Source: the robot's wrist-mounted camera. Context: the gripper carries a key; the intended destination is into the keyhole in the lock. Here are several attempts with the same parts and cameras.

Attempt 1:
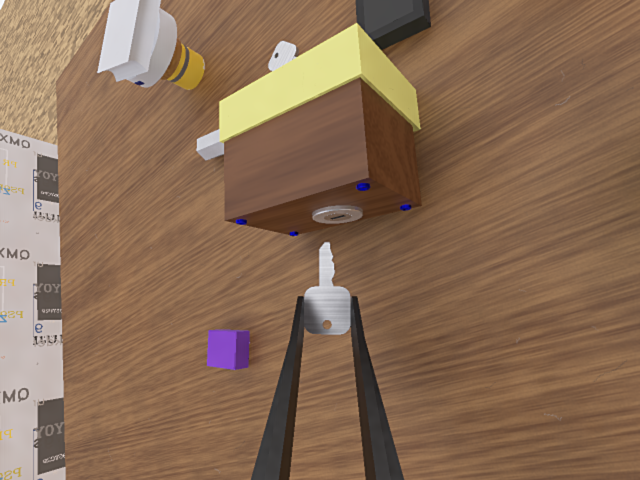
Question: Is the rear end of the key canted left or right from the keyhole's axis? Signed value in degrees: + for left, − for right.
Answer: 4
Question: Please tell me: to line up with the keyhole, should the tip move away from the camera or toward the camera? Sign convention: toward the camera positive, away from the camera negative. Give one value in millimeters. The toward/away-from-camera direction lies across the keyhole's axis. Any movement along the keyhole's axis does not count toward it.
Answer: -7
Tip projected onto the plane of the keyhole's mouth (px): (325, 214)
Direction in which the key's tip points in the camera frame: [0.00, -0.99, 0.16]
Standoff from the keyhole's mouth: 13 mm

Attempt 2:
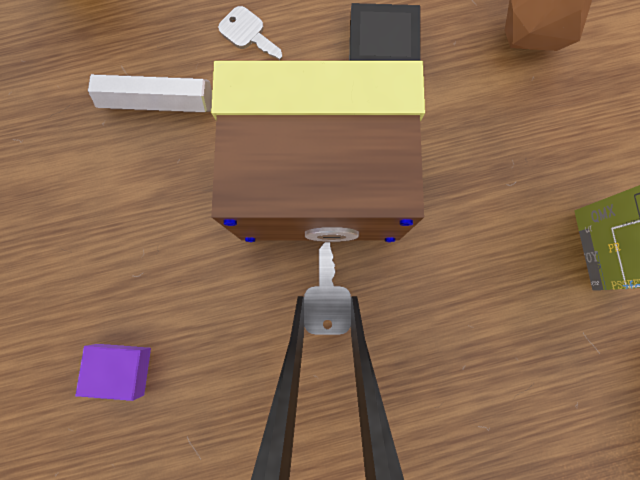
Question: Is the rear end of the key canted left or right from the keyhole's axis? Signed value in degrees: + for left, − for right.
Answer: 0
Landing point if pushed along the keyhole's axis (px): (327, 237)
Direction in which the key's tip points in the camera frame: [0.00, -0.99, 0.16]
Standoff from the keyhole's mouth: 2 mm

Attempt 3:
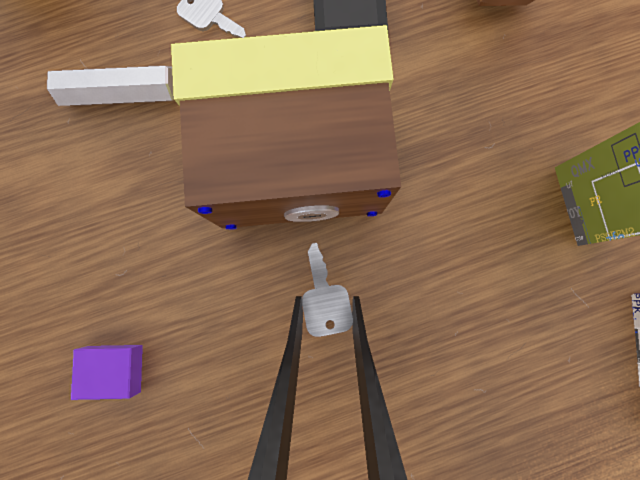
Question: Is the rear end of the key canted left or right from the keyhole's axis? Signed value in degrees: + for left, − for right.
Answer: -6
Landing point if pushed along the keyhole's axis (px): (312, 217)
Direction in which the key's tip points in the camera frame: [-0.19, -0.98, 0.08]
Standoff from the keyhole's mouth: 12 mm

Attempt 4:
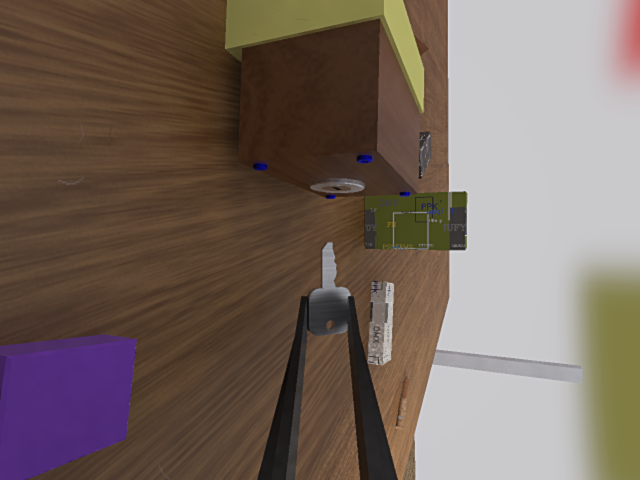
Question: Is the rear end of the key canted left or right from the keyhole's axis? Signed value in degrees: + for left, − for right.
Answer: -1
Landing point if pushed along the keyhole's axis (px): (330, 188)
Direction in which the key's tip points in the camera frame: [0.00, -1.00, -0.01]
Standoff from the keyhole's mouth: 23 mm

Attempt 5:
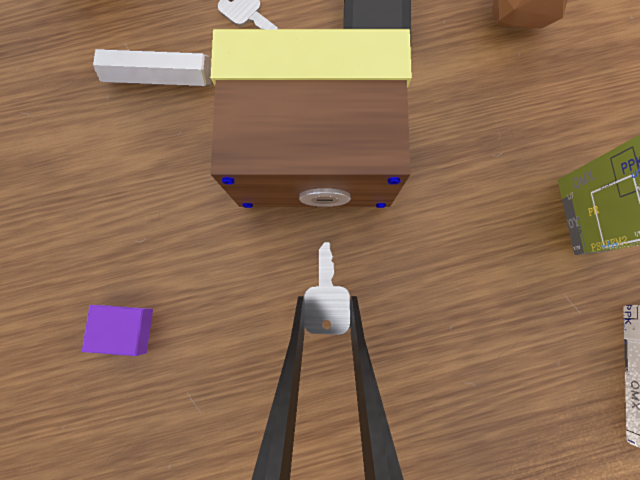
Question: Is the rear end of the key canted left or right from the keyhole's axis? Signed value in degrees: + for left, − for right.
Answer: 0
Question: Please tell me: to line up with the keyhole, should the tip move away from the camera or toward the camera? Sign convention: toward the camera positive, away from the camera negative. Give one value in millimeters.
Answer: -5
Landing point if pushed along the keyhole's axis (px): (327, 197)
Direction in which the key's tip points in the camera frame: [0.00, -0.99, 0.16]
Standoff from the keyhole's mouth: 21 mm

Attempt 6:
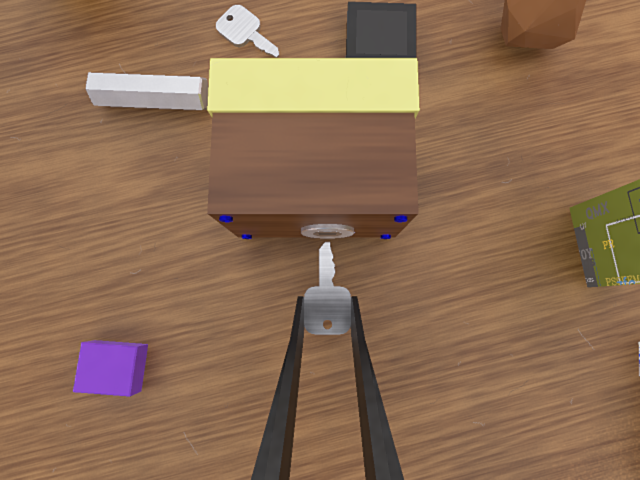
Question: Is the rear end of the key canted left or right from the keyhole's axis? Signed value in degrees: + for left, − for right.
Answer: 0
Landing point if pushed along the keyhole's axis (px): (327, 233)
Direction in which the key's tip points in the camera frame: [0.00, -0.99, 0.16]
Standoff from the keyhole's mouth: 4 mm

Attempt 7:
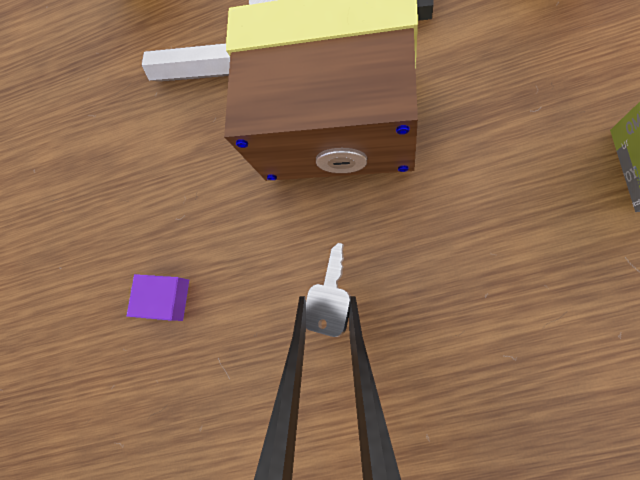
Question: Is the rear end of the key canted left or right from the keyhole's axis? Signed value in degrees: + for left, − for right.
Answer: 12
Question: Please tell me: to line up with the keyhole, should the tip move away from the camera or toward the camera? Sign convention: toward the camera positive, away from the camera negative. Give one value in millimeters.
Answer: -1
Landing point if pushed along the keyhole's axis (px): (341, 162)
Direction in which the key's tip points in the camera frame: [0.21, -0.97, 0.12]
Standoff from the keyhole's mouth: 38 mm

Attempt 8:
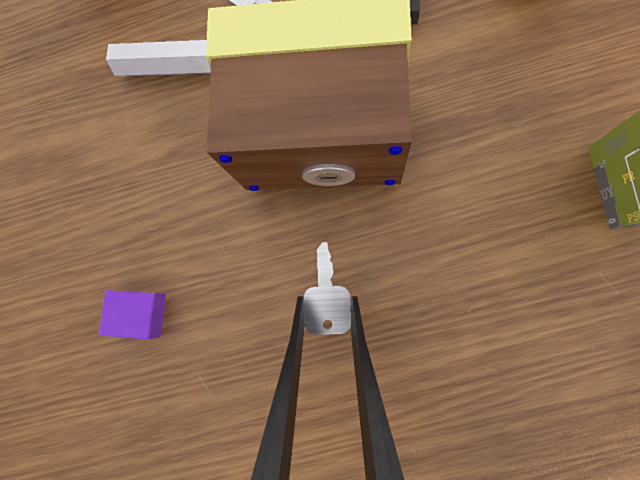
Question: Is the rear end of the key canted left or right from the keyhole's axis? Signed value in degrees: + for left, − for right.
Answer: -2
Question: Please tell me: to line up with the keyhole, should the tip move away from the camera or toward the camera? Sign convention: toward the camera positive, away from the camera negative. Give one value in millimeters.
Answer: 2
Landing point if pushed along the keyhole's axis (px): (324, 179)
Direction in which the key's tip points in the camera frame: [-0.04, -0.98, 0.17]
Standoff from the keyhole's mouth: 29 mm
